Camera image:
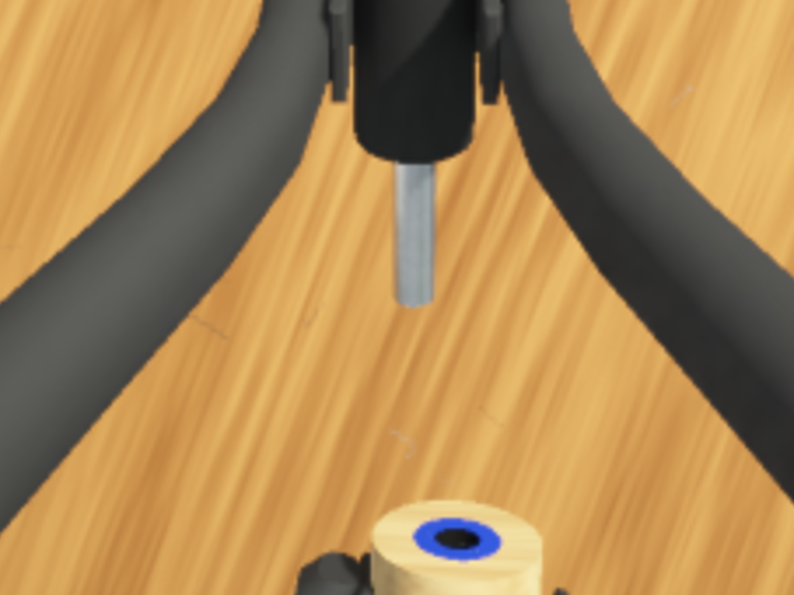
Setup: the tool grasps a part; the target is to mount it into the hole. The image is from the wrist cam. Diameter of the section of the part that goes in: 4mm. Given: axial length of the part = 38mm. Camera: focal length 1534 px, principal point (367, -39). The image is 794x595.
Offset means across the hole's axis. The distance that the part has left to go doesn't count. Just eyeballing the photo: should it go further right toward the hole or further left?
It should go further right.
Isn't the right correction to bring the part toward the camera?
Yes
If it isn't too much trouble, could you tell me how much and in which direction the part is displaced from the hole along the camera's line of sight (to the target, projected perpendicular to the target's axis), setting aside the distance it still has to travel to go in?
1.2 mm away from the camera
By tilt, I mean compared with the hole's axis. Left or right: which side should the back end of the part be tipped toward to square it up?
Right
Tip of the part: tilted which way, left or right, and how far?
2° to the right
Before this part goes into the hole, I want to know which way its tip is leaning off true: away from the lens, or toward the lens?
Away from the lens
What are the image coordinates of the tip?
(413, 299)
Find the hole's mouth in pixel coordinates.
(457, 539)
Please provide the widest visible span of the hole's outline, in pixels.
47 px
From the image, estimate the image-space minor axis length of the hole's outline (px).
22 px
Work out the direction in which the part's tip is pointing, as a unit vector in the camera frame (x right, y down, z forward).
[0.01, 0.91, 0.42]
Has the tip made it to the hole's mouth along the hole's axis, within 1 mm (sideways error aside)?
No
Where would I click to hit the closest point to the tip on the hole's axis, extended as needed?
(469, 306)
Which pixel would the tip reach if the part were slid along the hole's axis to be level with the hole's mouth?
(402, 529)
